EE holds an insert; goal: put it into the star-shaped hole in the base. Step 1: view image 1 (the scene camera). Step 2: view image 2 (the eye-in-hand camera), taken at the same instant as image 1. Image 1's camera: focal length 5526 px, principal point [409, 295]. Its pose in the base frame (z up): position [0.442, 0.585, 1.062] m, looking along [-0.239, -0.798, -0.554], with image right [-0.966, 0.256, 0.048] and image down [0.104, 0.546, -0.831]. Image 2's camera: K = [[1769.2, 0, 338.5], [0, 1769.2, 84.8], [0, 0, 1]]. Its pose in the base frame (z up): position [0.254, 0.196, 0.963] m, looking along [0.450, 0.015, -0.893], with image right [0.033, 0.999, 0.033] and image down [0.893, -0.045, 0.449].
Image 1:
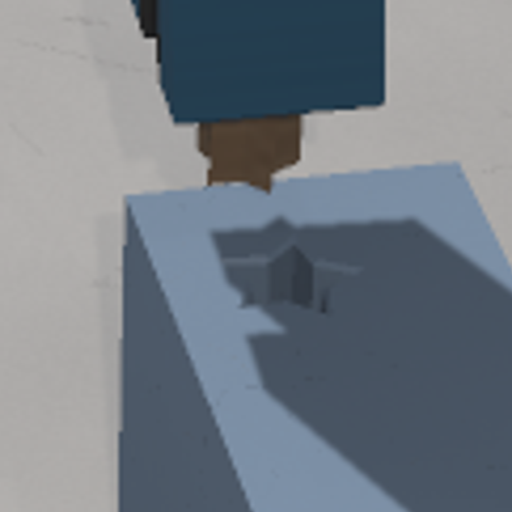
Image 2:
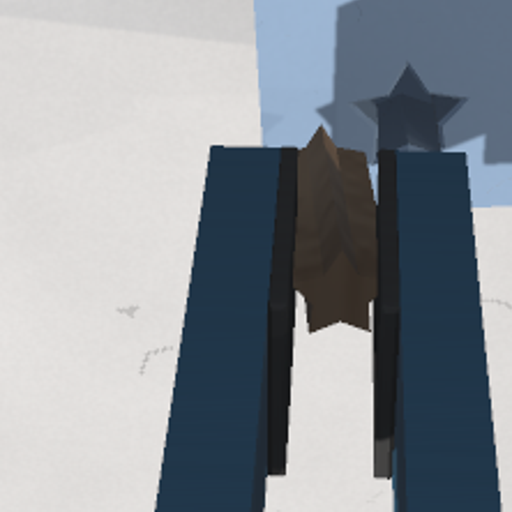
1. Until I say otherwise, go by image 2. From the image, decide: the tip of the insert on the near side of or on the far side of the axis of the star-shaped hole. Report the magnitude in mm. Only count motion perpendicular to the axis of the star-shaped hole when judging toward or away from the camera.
1 mm to the far side
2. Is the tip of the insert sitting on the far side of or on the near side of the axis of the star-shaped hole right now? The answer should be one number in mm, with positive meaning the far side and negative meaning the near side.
1
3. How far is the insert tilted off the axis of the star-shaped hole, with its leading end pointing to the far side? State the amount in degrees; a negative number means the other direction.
1
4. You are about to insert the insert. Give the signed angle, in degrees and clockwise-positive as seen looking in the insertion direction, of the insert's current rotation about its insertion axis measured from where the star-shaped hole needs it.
+3°
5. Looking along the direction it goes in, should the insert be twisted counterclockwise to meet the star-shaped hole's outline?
Yes.
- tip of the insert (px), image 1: [245, 164]
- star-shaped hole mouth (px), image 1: [289, 277]
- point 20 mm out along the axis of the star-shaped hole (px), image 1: [298, 76]
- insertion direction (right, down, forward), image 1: [-0.05, 0.83, 0.55]
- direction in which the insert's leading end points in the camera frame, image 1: [-0.09, 0.81, 0.59]
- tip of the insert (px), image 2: [320, 165]
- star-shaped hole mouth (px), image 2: [408, 118]
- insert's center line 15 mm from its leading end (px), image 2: [332, 240]
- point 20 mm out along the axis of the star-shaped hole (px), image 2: [422, 218]
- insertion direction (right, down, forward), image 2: [-0.03, -0.45, 0.89]
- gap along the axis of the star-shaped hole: 6 mm
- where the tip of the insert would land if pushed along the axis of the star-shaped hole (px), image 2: [319, 138]
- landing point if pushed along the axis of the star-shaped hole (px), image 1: [243, 221]
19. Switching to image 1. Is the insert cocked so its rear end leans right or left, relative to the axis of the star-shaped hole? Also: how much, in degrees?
2° right
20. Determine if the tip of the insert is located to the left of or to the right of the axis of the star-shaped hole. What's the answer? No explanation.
left
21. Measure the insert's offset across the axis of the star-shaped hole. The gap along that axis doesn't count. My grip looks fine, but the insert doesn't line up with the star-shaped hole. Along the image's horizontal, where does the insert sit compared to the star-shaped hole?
To the left of it.
